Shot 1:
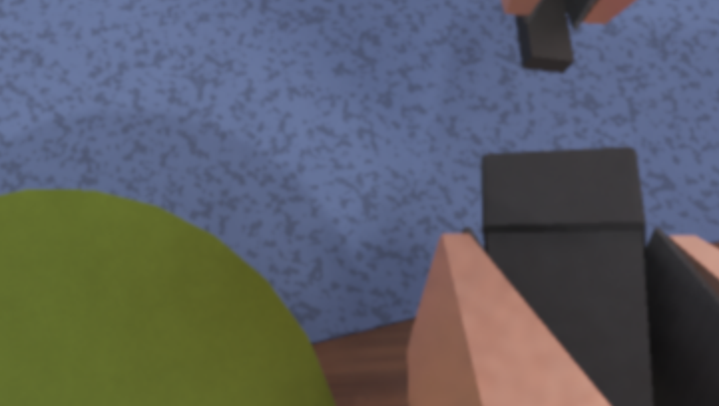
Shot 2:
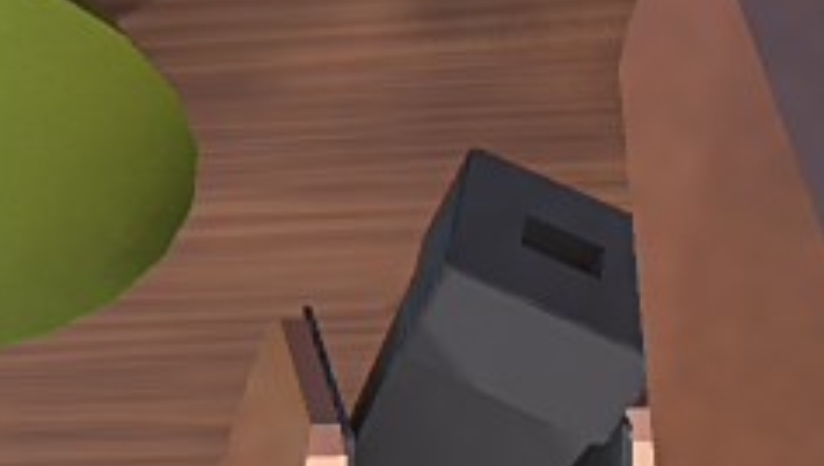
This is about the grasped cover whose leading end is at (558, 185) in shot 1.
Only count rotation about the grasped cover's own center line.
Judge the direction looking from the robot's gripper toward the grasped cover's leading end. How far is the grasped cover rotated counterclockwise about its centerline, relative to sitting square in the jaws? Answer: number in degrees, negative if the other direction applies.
24

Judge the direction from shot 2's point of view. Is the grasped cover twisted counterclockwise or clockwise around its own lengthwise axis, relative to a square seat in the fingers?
clockwise

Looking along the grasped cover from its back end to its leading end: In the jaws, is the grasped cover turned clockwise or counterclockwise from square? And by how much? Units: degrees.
counterclockwise, 24 degrees

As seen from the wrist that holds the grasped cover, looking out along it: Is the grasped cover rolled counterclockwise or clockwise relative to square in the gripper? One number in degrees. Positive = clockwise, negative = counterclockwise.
-24
